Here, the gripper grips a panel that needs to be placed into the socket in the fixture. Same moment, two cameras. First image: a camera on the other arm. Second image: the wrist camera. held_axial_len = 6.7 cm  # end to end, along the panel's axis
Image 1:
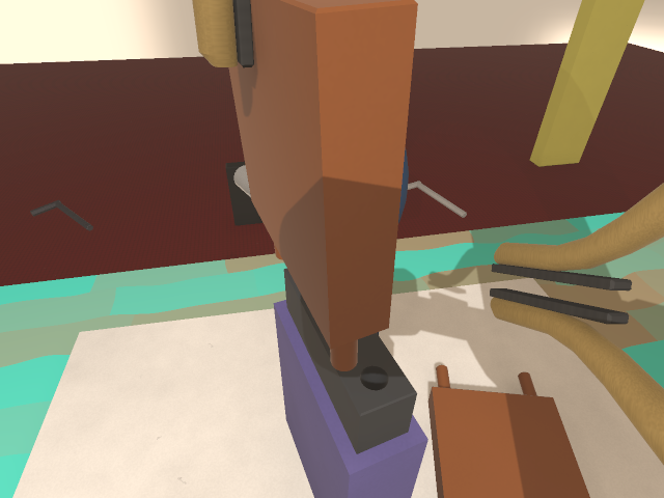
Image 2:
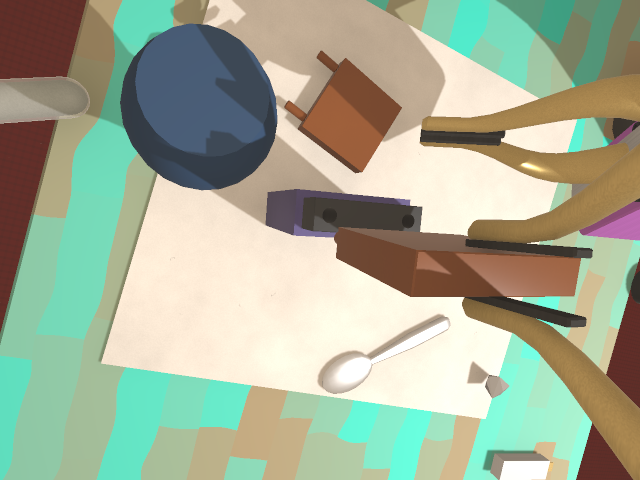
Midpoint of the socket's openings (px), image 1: (340, 320)
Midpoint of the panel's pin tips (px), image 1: (310, 300)
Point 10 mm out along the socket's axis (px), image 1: (341, 294)
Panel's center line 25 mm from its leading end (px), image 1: (303, 217)
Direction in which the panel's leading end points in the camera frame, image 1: [0.03, 0.79, 0.62]
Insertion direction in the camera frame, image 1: [-0.01, 0.79, 0.61]
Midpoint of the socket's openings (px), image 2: (370, 218)
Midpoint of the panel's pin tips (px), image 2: (382, 240)
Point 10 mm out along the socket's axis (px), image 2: (380, 219)
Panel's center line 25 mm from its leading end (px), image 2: (414, 249)
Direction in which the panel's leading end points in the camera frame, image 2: [-0.31, -0.14, 0.94]
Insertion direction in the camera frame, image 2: [-0.32, -0.10, 0.94]
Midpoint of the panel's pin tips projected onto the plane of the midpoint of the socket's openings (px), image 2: (370, 237)
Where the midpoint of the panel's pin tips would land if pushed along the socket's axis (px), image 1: (311, 332)
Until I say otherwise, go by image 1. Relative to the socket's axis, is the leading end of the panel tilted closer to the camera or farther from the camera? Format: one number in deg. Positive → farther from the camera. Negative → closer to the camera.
+0.7
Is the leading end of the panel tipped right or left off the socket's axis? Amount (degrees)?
2.0 deg right
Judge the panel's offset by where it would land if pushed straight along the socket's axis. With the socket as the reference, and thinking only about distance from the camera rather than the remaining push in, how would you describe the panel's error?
Closer to the camera than the target
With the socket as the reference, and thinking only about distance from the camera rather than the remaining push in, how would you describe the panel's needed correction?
Further from the camera
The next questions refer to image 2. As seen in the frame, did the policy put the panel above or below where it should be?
Below
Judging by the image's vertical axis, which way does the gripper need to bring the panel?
Up
